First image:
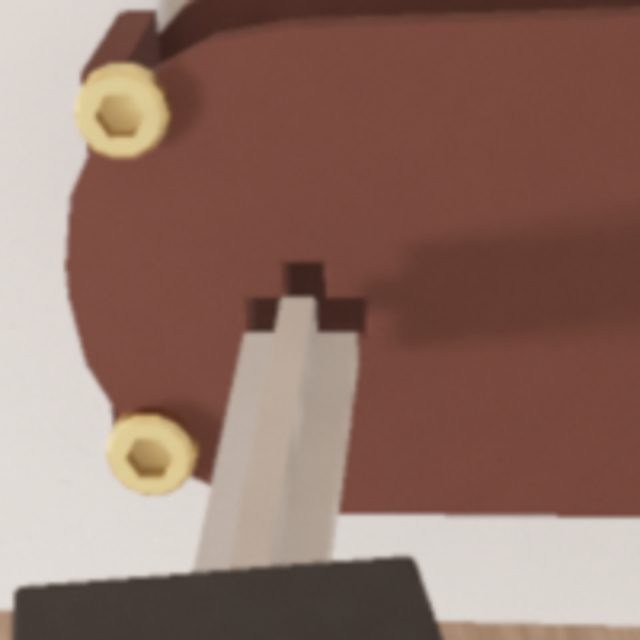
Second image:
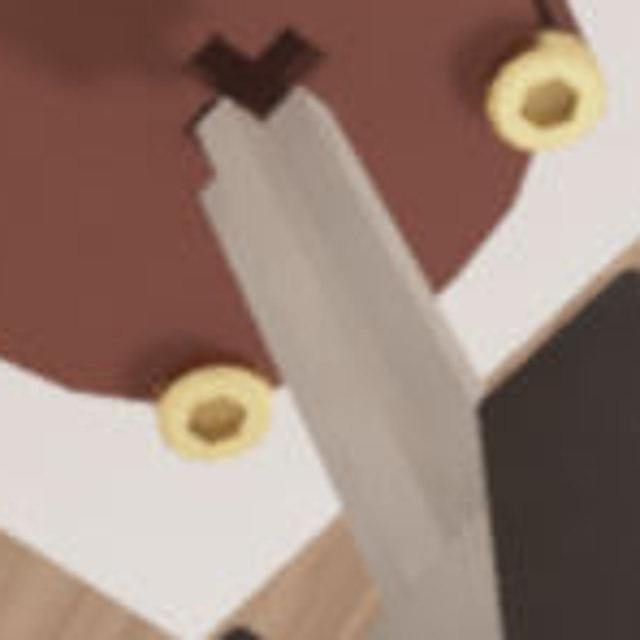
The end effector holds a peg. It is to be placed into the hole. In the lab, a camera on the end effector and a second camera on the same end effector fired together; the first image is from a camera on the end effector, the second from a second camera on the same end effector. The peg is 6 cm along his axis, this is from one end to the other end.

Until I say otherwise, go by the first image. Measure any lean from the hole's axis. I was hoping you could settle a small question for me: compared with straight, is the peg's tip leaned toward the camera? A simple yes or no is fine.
Yes

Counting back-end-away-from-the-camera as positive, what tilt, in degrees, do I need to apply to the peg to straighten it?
-8 degrees

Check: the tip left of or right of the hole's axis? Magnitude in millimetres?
0.0 mm

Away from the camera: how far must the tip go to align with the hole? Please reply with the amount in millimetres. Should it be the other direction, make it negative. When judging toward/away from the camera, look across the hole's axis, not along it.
0.2
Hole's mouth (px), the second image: [253, 94]
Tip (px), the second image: [264, 151]
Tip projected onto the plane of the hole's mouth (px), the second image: [250, 96]
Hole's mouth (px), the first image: [307, 317]
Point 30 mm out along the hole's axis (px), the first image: [261, 516]
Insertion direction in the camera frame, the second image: [-0.15, -0.44, 0.89]
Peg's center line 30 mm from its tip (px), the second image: [425, 470]
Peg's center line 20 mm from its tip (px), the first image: [271, 516]
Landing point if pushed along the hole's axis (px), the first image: [308, 315]
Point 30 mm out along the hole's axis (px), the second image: [342, 450]
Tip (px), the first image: [301, 346]
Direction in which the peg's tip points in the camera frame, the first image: [0.19, -0.45, 0.87]
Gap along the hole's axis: 5.4 mm
